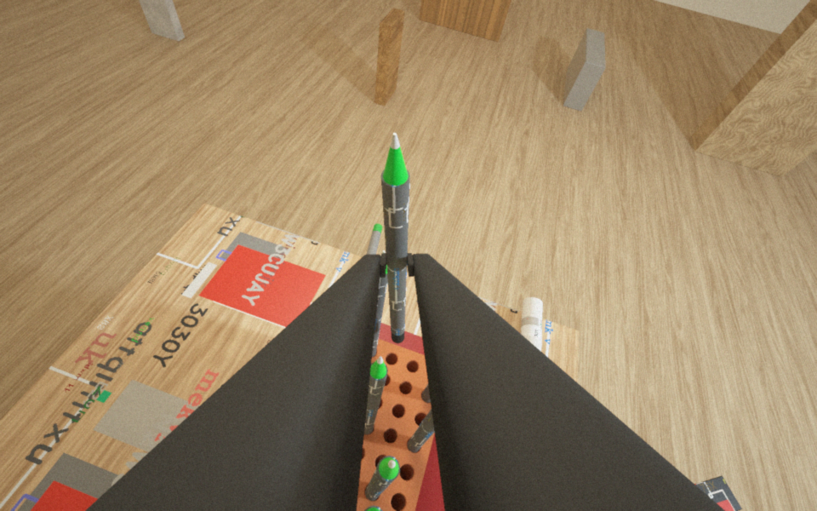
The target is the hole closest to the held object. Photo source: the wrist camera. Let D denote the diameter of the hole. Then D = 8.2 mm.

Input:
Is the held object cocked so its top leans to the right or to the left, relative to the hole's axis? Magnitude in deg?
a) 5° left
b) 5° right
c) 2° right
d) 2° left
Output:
a
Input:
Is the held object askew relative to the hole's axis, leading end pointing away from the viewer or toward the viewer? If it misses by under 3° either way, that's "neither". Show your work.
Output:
If it were straight, the held object would be seen about 24° from end-on
It's seen about 18° from end-on
Its top leans 24 - 18 = 6° toward the viewer, so its leading end points away from the viewer
=> away
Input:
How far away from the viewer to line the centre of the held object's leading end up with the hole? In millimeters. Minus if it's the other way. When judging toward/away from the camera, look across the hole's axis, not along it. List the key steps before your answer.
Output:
Leading end at (397, 337), hole at (391, 358)
Gap along the axis ≈ 43.3 mm
Pushed straight in, it lands at (390, 364)
Its miss has a component of 5.5 px toward the viewer
Scale that way ≈ 1.46 px/mm
Offset = 5.5 / 1.46 = 3.8 mm
=> +3.8
